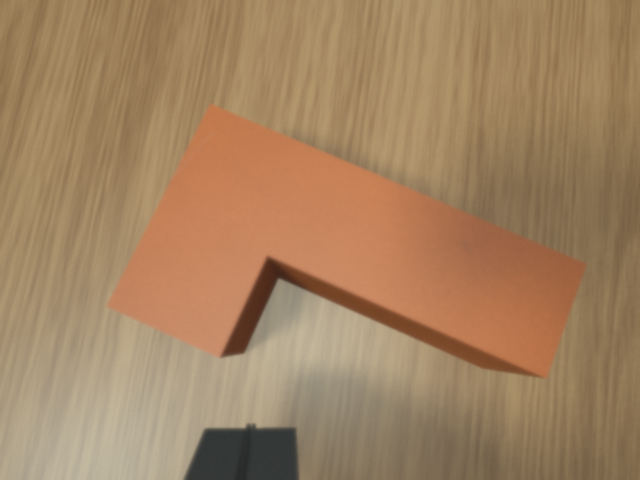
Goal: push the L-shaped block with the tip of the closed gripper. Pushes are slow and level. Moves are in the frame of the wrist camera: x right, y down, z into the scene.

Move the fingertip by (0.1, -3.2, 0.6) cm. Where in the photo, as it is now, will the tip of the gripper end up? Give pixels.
(260, 267)

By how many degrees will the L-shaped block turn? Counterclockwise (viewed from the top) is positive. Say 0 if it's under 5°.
-23
